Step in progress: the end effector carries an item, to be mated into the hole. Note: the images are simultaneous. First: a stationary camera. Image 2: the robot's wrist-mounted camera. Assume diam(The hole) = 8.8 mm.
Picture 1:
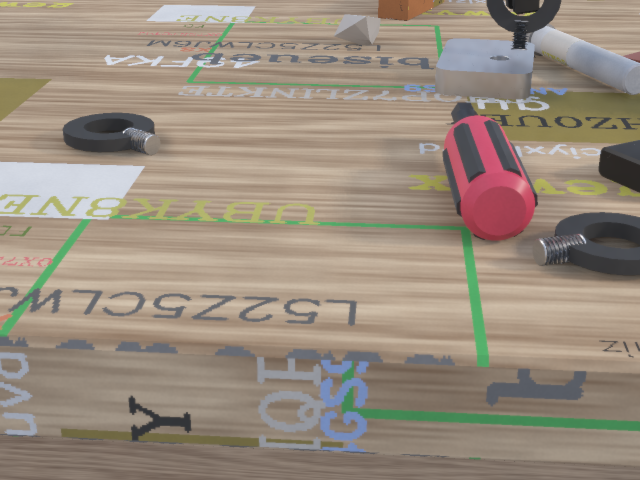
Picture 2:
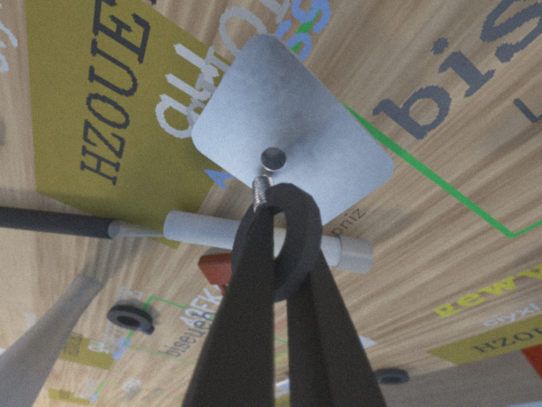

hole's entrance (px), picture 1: (499, 57)
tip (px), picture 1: (518, 50)
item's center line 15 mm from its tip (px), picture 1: (522, 16)
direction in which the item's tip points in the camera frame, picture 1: [-0.06, 0.98, 0.19]
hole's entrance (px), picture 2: (273, 159)
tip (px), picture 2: (262, 182)
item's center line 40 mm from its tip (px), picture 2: (277, 293)
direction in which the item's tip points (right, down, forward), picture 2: [-0.11, -0.73, 0.68]
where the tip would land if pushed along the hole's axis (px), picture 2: (263, 177)
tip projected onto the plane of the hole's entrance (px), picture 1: (518, 57)
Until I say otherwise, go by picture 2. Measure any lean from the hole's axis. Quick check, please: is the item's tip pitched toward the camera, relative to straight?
Yes
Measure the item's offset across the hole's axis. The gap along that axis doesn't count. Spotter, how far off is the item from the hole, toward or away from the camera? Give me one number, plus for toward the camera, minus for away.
-8.0 mm
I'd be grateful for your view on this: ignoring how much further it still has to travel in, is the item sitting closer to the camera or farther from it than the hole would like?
farther
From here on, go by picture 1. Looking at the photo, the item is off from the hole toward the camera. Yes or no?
No
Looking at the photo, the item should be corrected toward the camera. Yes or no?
Yes
